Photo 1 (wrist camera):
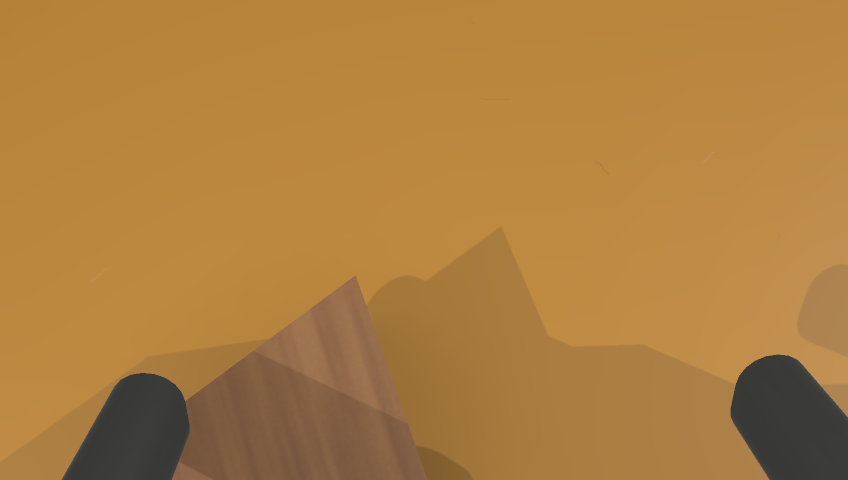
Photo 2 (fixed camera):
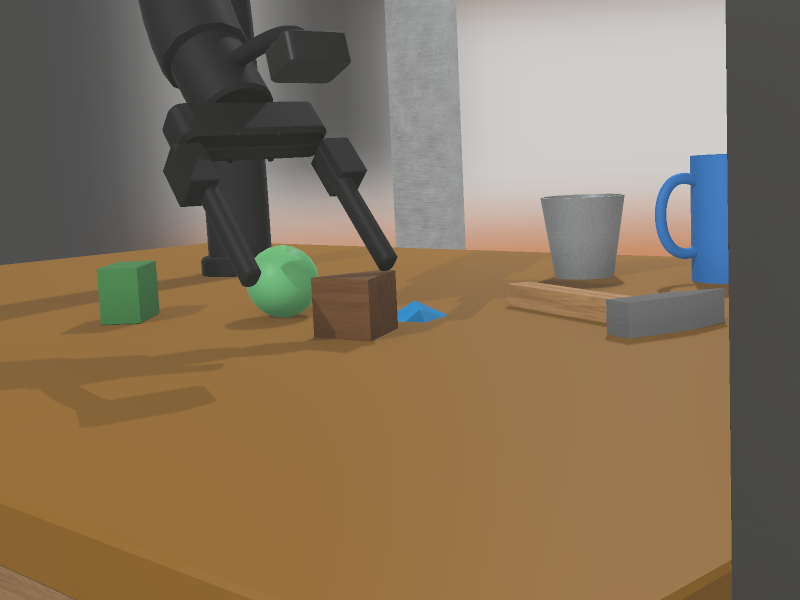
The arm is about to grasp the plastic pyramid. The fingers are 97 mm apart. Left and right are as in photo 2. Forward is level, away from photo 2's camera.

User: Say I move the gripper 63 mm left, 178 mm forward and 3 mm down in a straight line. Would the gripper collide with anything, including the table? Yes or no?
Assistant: No
